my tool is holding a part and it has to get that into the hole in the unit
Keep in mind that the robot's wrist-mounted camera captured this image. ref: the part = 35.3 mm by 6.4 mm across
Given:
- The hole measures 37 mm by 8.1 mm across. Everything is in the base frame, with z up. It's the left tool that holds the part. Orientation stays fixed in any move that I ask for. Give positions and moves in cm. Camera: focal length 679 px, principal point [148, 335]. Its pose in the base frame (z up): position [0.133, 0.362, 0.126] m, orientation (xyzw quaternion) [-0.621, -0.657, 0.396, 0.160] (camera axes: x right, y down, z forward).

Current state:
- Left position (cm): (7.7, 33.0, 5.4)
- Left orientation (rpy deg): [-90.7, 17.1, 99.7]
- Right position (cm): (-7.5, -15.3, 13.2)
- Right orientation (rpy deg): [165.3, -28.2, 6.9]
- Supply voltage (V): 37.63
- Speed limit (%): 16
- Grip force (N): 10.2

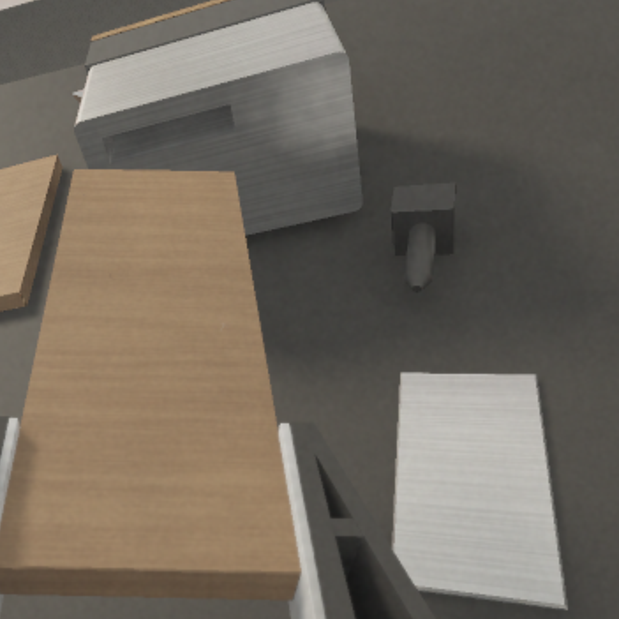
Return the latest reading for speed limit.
16%
